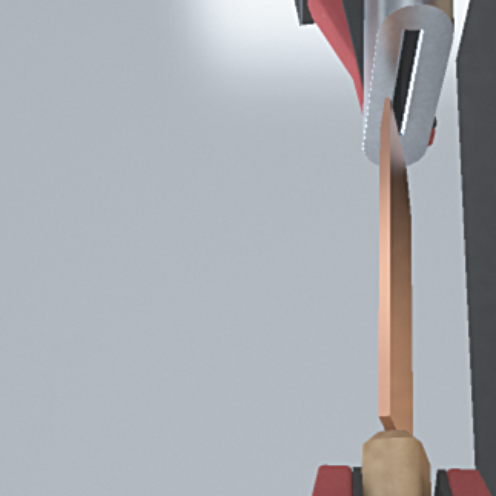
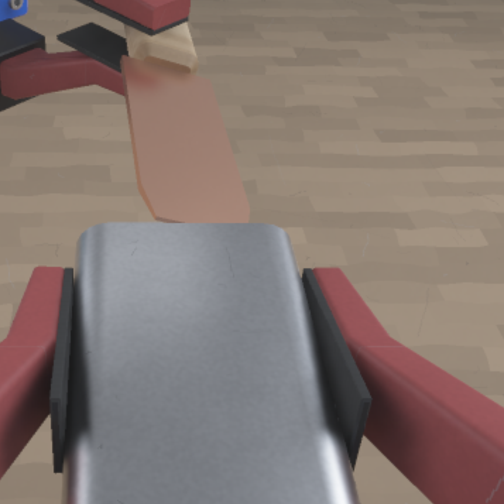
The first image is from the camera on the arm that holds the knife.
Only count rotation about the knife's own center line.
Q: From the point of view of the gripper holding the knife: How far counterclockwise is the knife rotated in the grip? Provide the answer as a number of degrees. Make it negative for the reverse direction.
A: 16
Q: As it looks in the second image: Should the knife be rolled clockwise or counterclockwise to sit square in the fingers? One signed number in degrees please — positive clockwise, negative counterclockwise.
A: -16
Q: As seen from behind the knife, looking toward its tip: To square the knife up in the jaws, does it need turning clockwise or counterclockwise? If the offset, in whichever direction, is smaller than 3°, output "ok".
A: Clockwise
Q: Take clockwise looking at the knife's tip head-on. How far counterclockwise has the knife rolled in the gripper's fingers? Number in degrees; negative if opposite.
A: -16
